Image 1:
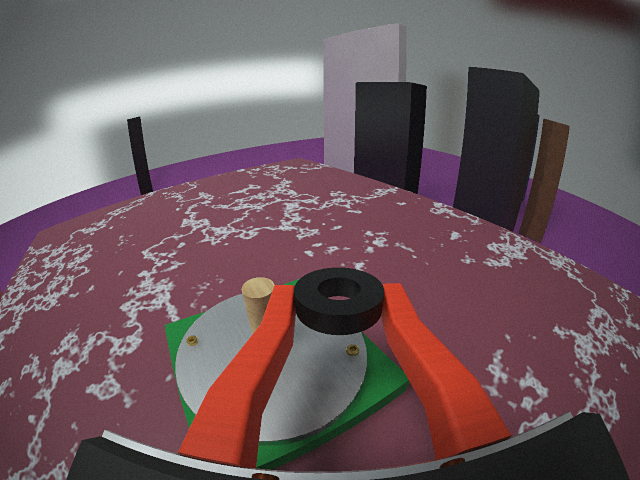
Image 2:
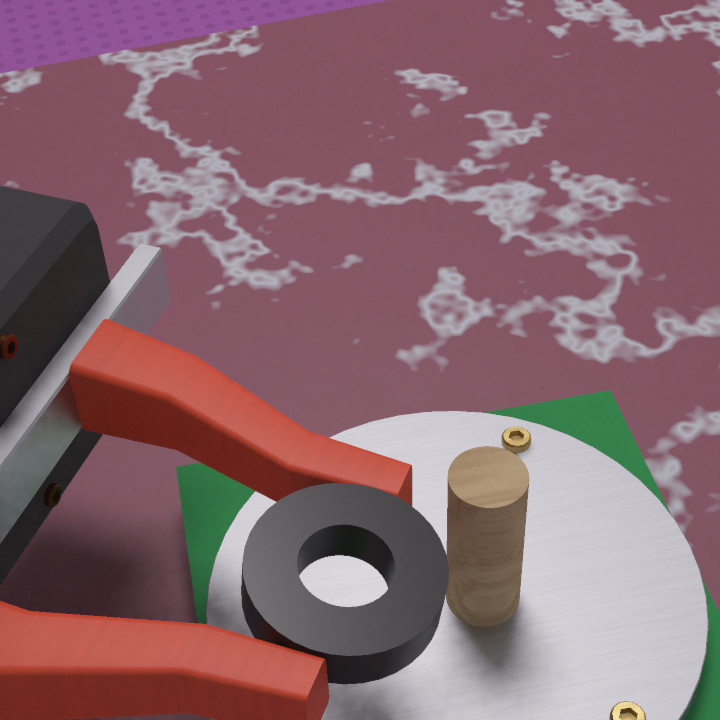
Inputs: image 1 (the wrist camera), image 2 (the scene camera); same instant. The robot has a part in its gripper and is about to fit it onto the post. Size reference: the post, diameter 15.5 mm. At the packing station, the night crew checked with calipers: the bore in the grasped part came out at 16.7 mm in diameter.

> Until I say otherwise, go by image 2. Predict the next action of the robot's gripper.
Tilt the part's back end 7° left and 2° farther from the camera, pivoting on its lower end. Move the part 26.8 mm right and 29.2 mm farther from the camera. Then guide it straight on.
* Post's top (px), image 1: (257, 287)
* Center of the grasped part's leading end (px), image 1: (338, 307)
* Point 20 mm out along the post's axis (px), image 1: (251, 250)
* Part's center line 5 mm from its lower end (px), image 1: (339, 297)
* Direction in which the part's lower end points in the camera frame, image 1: [0.01, 0.93, 0.37]
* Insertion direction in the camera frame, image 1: [0.01, 0.87, 0.49]
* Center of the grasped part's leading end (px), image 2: (341, 595)
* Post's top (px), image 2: (488, 476)
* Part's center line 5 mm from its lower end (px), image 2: (344, 578)
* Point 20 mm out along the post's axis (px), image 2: (491, 403)
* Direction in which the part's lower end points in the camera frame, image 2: [-0.09, 0.69, 0.72]
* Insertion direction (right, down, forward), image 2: [0.04, 0.72, 0.69]
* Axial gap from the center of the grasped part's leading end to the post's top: 2.4 mm
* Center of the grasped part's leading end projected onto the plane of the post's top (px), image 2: (342, 603)
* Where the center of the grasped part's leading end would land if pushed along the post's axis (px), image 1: (338, 311)

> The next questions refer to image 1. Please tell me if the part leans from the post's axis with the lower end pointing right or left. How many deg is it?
Left, 1°
